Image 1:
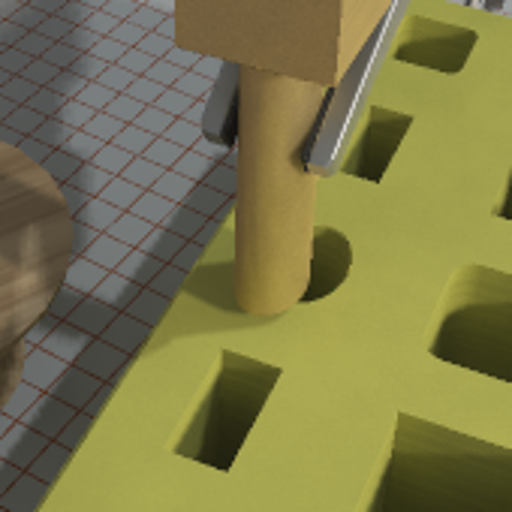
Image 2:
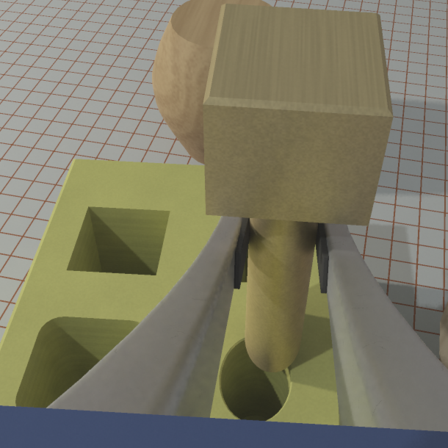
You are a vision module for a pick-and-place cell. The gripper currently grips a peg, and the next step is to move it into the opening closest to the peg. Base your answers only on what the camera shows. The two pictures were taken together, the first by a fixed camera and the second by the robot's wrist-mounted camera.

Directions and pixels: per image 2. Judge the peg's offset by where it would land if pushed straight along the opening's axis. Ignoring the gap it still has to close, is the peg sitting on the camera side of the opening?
No

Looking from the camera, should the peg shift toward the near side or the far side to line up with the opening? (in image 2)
Near side

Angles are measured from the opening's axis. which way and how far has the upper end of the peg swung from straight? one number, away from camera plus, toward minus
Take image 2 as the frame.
-2°

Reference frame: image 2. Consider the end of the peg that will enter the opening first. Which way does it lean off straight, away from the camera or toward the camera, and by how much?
Away from the camera, 2°

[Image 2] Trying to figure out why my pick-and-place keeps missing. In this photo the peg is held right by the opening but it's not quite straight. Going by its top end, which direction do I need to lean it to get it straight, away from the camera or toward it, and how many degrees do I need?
Away from the camera, 2°

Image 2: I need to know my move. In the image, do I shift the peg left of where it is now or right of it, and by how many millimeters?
Left of it, 4 mm
